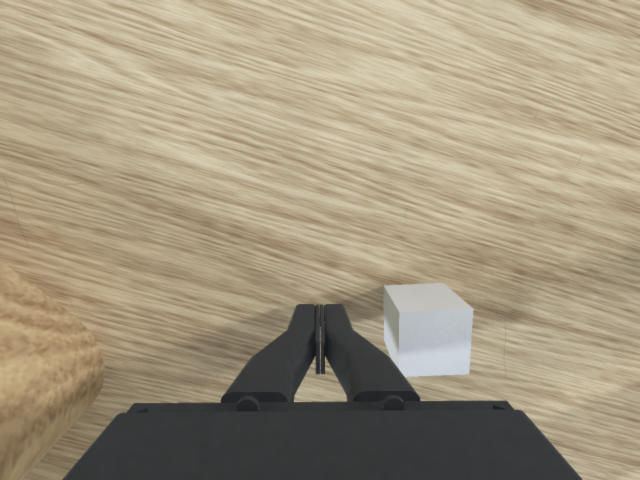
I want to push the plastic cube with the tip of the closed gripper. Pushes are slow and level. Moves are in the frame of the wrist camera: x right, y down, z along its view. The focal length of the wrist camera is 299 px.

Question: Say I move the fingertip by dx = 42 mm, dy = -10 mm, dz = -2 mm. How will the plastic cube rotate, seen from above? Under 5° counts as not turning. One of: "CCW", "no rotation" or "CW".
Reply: CW

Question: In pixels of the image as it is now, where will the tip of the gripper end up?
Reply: (413, 297)

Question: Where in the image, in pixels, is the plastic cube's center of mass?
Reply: (422, 326)

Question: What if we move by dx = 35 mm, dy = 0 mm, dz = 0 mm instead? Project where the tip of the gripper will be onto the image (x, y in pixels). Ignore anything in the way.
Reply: (396, 317)
